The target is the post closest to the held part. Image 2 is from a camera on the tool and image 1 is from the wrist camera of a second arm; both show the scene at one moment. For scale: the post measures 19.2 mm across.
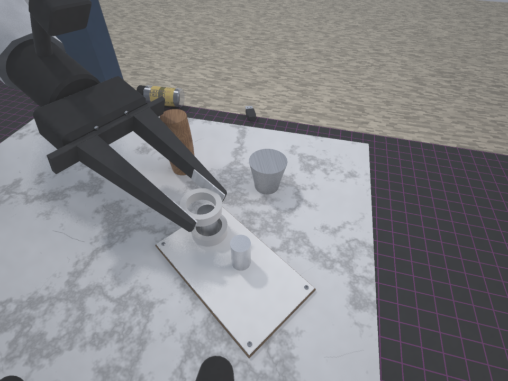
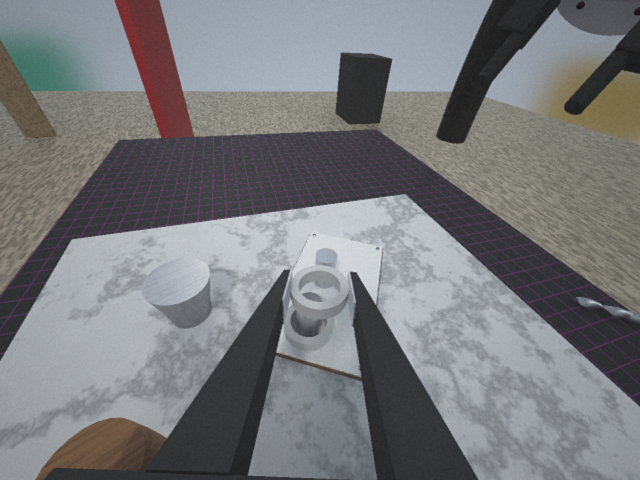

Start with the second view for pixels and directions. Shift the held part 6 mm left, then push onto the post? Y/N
No. Tilt the held part's back end 2° right and 3° toward the camera, pivoting on its bottom. Then make that move, and guide it straight on.
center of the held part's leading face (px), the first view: (201, 210)
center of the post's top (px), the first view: (206, 211)
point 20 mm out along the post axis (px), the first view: (204, 198)
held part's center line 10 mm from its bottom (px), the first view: (201, 203)
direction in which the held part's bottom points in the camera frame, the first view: [-0.07, 0.69, 0.72]
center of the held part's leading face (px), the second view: (319, 295)
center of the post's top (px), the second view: (309, 302)
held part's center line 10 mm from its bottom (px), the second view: (319, 286)
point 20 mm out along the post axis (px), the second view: (310, 284)
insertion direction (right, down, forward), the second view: [-0.06, 0.76, 0.65]
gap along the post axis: 8 mm
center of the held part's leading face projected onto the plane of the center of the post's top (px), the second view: (318, 302)
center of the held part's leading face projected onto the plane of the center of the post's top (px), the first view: (202, 215)
